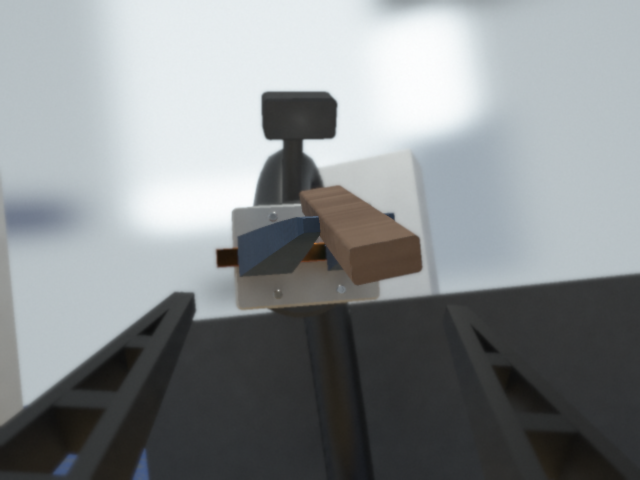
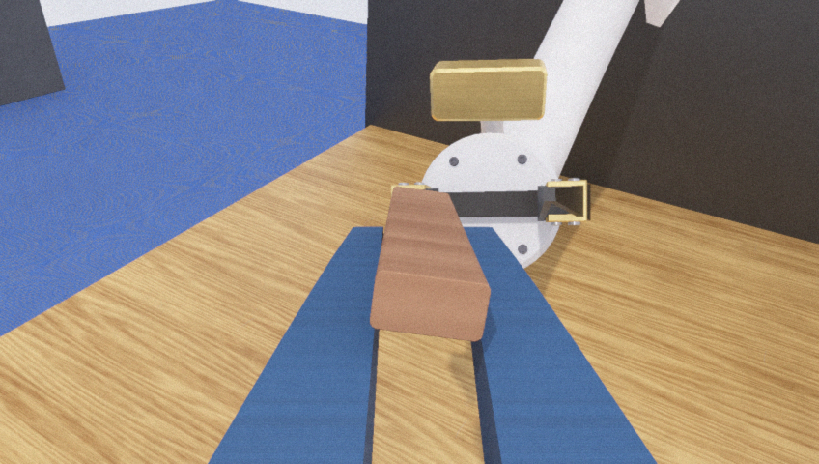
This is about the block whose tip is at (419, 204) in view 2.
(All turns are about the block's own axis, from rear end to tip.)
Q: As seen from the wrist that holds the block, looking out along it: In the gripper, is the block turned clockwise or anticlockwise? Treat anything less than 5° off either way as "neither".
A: Clockwise
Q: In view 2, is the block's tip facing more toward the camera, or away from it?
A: Away
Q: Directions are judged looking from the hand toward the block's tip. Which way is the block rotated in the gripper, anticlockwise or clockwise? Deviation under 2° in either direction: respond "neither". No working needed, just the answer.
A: Clockwise
